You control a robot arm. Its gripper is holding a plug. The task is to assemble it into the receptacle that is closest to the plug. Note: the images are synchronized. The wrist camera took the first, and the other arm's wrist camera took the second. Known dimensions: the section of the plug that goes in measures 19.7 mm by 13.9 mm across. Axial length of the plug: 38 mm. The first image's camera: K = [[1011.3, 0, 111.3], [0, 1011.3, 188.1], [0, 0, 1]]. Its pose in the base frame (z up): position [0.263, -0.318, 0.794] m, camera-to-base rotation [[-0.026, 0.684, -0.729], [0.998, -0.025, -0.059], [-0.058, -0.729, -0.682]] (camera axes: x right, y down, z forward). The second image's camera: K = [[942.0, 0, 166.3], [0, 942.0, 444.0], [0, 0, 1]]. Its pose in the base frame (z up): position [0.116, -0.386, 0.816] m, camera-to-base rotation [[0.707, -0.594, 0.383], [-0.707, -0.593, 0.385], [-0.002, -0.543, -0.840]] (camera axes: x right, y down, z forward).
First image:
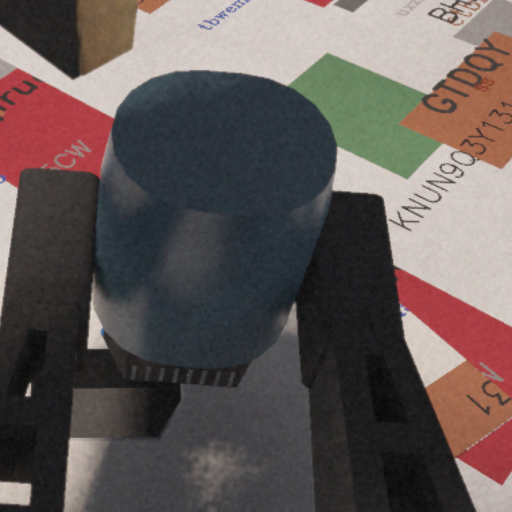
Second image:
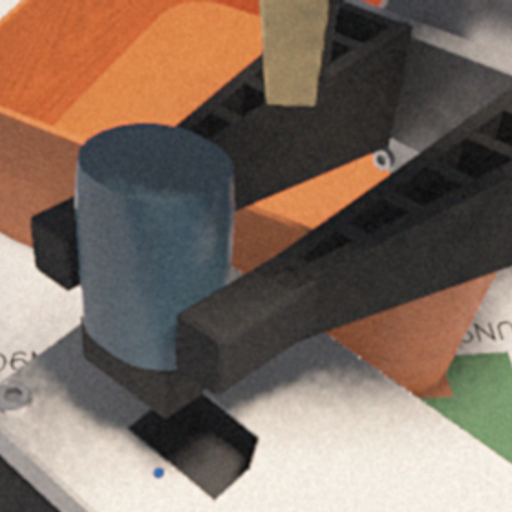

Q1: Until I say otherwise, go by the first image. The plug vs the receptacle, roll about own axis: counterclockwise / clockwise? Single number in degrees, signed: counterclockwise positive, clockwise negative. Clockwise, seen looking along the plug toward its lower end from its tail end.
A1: -1

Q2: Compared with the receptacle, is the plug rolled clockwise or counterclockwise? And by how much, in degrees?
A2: Clockwise, 1 degree

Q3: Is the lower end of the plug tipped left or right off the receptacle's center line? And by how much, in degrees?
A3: Left, 7 degrees

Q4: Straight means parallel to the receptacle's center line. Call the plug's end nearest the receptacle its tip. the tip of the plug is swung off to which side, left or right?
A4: left

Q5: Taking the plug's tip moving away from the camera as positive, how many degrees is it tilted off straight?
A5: 9°
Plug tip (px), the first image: [180, 335]
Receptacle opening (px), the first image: [105, 391]
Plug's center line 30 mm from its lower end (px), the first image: [213, 188]
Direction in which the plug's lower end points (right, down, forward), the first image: [-0.06, 0.62, 0.78]
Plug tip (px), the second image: [154, 368]
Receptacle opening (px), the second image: [200, 438]
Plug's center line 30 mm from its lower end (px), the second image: [154, 211]
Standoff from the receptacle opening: 10.8 mm
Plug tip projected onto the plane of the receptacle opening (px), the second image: [154, 406]
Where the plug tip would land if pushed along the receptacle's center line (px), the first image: [181, 385]
